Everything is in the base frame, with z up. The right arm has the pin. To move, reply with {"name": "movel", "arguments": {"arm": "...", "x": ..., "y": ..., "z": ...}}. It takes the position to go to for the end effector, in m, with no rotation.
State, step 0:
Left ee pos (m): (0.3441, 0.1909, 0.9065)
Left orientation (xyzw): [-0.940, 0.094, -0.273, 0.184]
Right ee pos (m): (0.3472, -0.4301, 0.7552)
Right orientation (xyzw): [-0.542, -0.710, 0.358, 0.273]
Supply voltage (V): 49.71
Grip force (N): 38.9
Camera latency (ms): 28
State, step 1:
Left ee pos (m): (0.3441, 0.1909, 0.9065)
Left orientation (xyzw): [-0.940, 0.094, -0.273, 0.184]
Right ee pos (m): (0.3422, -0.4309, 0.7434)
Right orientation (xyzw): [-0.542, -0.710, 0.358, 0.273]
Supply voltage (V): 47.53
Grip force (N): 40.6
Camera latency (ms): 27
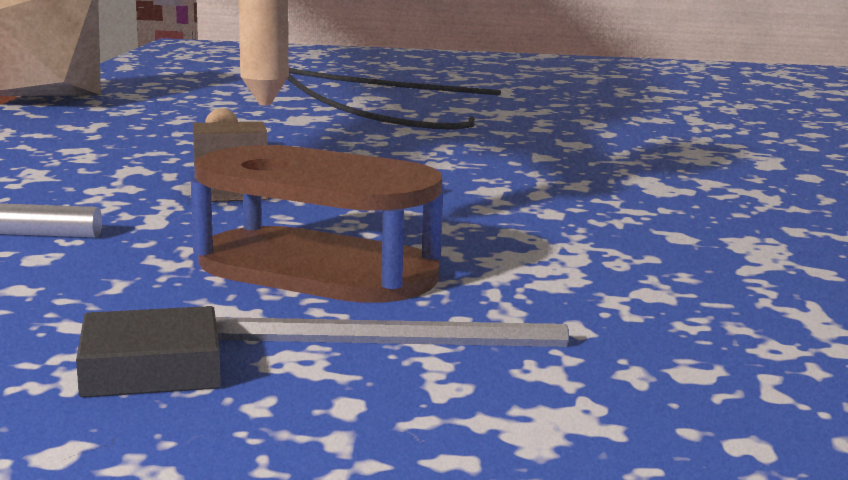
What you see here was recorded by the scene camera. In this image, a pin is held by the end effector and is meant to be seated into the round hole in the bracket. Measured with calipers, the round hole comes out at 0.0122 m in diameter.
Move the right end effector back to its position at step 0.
{"name": "movel", "arguments": {"arm": "right", "x": 0.3472, "y": -0.4301, "z": 0.7552}}
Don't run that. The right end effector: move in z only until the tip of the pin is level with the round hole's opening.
{"name": "movel", "arguments": {"arm": "right", "x": 0.3422, "y": -0.4309, "z": 0.7281}}
